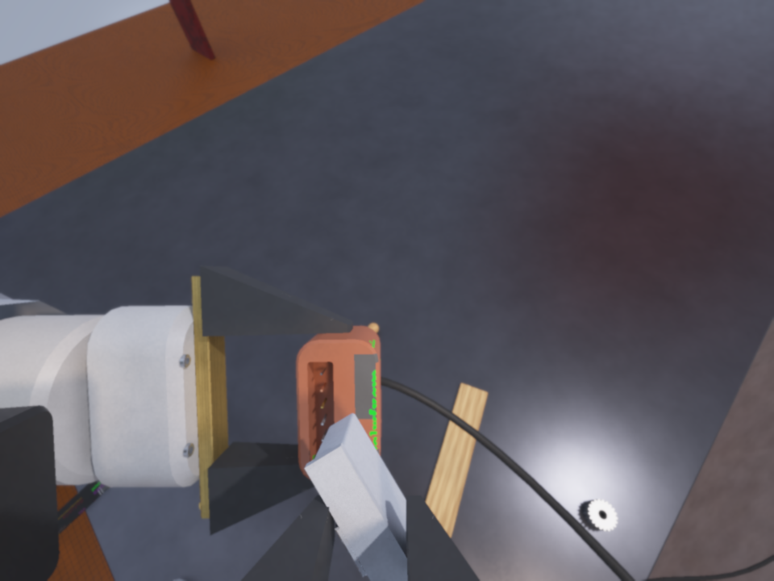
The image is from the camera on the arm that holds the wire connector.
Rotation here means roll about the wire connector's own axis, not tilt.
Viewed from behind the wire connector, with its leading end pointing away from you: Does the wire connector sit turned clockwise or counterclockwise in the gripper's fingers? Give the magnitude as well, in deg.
Counterclockwise, 31 degrees
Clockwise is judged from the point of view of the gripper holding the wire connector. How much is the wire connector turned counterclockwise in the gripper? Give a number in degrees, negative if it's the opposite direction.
31
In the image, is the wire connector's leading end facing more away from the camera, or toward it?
Away
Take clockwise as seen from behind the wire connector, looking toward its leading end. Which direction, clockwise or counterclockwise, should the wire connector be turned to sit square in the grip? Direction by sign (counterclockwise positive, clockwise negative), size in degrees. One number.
-31
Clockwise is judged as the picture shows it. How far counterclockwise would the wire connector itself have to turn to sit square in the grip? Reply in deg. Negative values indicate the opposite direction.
-31
